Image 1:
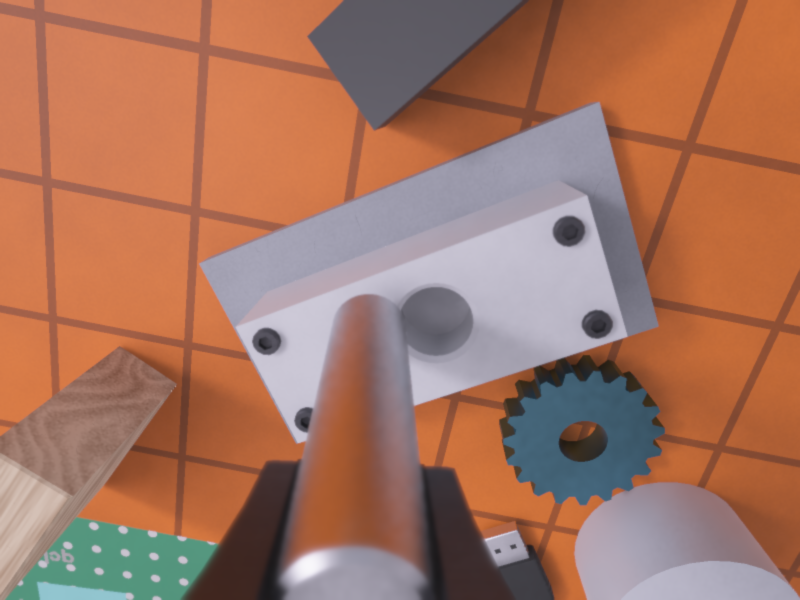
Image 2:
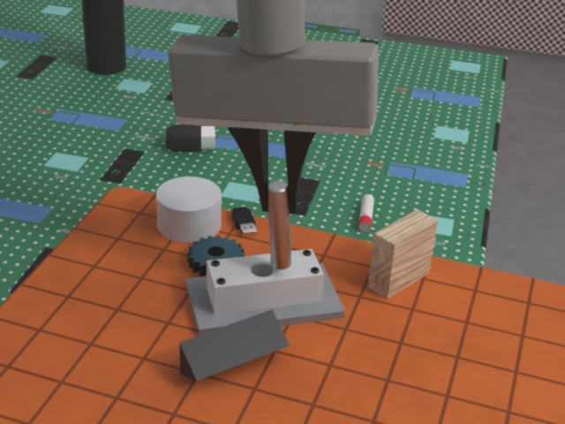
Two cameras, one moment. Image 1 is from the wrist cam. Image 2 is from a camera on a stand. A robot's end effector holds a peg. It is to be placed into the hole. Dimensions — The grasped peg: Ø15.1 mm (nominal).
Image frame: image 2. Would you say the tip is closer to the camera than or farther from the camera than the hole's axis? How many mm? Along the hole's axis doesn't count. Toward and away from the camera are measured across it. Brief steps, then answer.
Image 2: tip at [281, 264], hole at [262, 268]
Image 1: tip at [369, 326], hole at [436, 324]
Let g be the gap along the axis, d the offset away from image 2's camera, and s the offset to the right in image 2
s ≈ 13.6 mm
In image 2 it looks 3.7 mm out along the axis: 0.8 g + 0.6 d - 0.01 s = 3.7
In image 1 it looks 0.0 mm out along the axis: 0.38 g + 0.92 d + 0.06 s = 0.0
Solving: g = 7.9 mm, d = -4.2 mm
=> 4.2 mm closer

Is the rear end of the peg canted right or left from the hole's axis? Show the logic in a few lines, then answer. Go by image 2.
Tip at [281, 264]
50 mm back along its center line: [278, 205]
If it were straight, that would be at [284, 206]
The difference has a component of 5.9 px left
At about 1.44 px/mm, that's 5.9 / 1.44 = 4.1 mm
Its rear end leans asin(4.1 / 50) = 5° that way, so its tip points right
=> Left

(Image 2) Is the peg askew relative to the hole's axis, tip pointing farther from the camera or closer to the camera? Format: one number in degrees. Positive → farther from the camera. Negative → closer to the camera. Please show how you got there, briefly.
If it were straight, the peg would be seen about 54° from end-on
It's seen about 55° from end-on
Its rear end leans 55 - 54 = 1° farther from the camera, so its tip points closer to the camera
=> -1
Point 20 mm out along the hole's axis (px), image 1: [437, 365]
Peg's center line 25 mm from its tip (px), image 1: [365, 387]
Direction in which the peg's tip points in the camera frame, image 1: [-0.03, -0.36, 0.93]
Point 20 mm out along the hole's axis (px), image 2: [263, 246]
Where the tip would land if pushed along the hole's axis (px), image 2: [280, 273]
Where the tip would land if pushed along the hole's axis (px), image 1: [372, 312]

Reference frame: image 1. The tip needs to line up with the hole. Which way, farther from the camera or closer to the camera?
Farther
